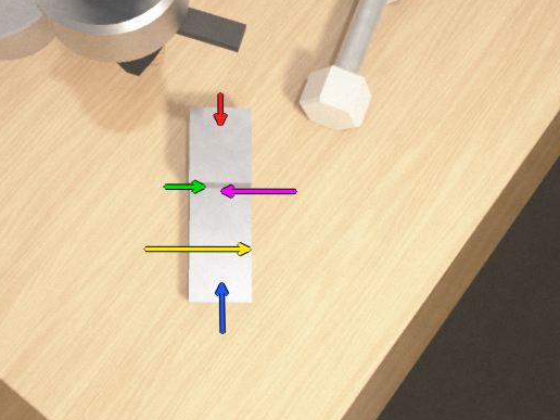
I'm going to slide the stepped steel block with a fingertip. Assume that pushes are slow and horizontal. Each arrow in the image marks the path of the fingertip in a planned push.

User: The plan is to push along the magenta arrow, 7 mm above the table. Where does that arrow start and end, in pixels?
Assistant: From (294, 191) to (223, 191)

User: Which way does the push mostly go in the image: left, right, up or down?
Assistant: left

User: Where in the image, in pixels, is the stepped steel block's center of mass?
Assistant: (220, 189)

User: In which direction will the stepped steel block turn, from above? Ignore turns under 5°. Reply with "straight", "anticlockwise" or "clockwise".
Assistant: straight
